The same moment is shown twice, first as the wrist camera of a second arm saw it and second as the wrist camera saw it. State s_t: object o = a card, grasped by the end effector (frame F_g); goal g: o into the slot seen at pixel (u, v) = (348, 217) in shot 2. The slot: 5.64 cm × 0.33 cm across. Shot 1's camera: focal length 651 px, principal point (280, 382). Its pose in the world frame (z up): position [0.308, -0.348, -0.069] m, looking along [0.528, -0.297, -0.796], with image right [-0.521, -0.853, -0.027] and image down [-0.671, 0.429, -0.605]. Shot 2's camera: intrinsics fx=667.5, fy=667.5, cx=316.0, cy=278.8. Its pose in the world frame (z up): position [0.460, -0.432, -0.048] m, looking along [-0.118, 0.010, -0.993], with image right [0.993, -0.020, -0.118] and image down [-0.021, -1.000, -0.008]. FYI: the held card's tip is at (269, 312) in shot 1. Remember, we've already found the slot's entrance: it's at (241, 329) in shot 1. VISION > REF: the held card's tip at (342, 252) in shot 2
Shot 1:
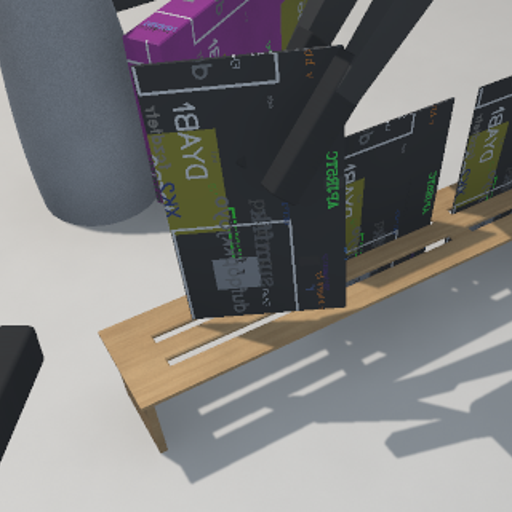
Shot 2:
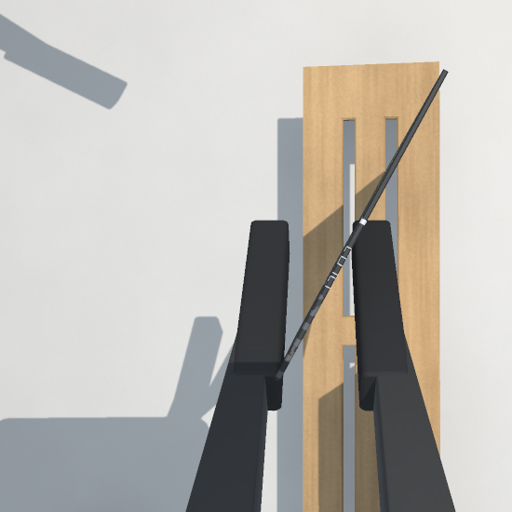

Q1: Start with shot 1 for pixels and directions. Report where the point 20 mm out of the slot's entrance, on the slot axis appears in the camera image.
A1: (237, 288)
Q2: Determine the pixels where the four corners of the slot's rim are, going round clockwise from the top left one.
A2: (166, 358), (308, 296), (312, 301), (170, 365)
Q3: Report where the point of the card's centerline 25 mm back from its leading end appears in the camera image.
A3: (261, 254)
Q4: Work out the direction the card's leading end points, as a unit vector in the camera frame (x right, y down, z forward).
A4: [0.08, 0.68, 0.73]
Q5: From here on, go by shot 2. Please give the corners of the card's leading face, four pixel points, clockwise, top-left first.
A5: (384, 172), (387, 173), (300, 333), (297, 331)
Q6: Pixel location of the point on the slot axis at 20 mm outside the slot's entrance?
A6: (343, 209)
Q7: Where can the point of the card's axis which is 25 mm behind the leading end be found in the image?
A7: (345, 247)
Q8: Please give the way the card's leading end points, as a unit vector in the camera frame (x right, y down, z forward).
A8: [0.01, 0.01, 1.00]
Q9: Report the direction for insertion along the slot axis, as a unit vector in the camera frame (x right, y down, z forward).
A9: [0.12, 0.01, 0.99]
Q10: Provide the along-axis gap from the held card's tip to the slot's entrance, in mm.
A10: 3.9
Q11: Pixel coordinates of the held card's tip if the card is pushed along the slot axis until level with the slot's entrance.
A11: (343, 253)
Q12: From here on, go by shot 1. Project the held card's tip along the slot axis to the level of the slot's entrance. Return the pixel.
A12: (269, 320)
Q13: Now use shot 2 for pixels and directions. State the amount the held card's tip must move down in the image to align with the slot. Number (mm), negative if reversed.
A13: -10.3
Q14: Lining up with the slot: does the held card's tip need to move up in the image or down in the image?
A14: Up
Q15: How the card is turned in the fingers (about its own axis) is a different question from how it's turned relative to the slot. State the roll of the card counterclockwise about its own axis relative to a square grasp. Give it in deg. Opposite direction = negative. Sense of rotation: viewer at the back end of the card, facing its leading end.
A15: -29
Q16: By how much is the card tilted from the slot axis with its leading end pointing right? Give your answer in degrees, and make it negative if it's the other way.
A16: -6
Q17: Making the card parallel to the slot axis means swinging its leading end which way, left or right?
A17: Right
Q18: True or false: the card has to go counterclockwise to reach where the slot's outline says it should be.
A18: True.
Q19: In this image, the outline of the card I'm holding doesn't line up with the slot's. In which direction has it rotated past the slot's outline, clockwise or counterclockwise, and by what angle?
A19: Clockwise, 29°.
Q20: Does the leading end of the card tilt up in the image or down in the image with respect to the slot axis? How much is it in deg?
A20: 0°
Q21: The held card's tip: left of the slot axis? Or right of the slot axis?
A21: Left
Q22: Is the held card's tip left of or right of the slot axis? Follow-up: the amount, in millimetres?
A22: 1.5 mm left
